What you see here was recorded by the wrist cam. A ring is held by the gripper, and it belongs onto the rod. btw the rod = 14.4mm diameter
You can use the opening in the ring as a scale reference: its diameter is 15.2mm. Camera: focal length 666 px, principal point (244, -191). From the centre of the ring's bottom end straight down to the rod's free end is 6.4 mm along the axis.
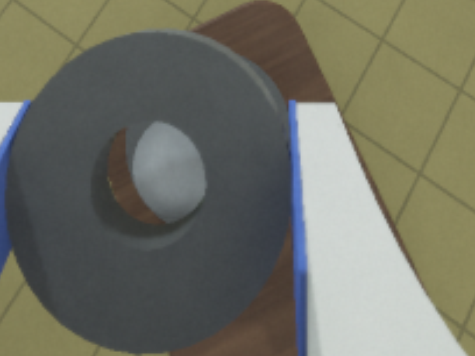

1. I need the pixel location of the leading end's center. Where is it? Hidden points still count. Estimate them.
(159, 165)

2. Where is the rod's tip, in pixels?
(179, 164)

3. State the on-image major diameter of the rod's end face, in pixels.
105 px

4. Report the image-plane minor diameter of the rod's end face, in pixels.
92 px

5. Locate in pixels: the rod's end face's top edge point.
(181, 113)

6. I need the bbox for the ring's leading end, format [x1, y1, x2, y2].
[30, 29, 289, 316]

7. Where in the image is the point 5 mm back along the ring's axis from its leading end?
(153, 174)

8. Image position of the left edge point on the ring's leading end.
(30, 164)

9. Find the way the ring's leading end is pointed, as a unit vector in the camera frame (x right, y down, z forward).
[0.04, 0.27, 0.96]

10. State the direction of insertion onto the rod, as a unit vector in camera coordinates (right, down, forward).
[0.04, 0.38, 0.93]

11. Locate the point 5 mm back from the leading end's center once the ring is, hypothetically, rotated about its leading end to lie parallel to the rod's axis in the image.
(154, 169)

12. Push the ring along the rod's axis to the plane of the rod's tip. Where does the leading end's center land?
(166, 160)

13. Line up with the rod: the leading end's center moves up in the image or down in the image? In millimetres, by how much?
down, 0.5 mm

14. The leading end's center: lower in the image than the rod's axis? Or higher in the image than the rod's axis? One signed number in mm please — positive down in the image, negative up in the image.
-0.5

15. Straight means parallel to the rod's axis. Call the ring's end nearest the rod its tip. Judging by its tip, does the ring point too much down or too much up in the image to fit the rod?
up

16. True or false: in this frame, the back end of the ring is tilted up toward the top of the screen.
False
